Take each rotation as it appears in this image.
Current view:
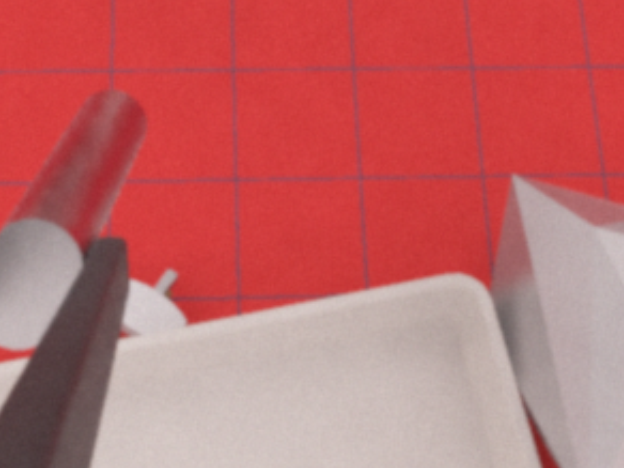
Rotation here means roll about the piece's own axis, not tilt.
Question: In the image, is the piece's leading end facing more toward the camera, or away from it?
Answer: away
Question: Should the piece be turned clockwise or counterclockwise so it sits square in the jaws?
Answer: counterclockwise
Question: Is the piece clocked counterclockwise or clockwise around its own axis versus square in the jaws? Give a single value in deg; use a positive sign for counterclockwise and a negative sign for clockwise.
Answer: -28
